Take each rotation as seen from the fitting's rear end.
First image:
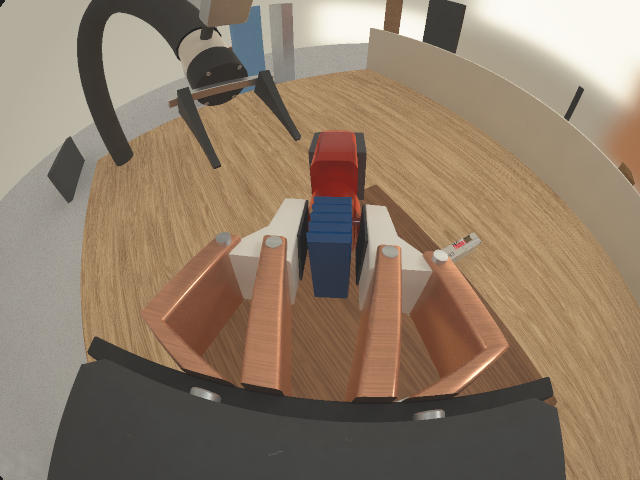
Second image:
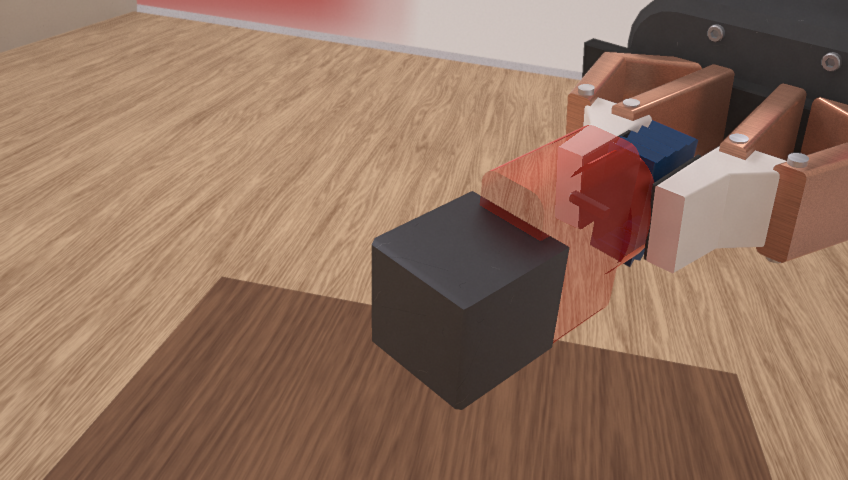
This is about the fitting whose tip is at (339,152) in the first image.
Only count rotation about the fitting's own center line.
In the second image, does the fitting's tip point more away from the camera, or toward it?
Toward

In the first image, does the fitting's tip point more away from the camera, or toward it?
Away

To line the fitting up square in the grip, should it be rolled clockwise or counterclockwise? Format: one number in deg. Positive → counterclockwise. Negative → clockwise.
-4
